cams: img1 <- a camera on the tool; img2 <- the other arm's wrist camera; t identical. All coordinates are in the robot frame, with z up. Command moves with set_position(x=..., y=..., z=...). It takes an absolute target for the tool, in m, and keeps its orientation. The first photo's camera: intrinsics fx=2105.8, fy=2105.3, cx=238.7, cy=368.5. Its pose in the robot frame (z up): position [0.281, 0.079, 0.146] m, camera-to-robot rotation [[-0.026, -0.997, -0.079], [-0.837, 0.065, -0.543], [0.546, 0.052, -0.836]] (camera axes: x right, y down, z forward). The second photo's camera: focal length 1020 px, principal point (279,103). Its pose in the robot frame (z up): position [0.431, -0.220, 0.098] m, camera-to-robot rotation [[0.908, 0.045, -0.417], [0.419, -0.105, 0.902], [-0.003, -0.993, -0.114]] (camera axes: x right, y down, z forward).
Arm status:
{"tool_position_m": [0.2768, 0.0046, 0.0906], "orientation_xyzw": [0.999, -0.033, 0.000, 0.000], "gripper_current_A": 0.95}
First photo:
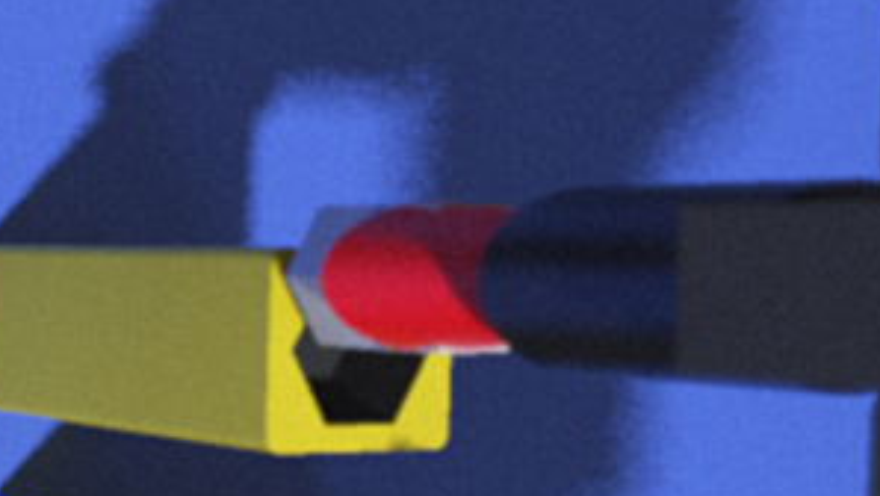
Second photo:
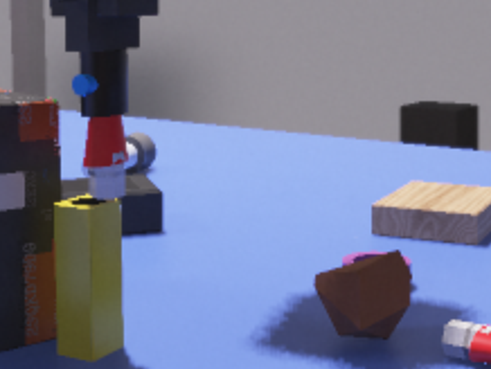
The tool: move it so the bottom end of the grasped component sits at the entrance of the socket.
set_position(x=0.2720, y=0.0025, z=0.0890)
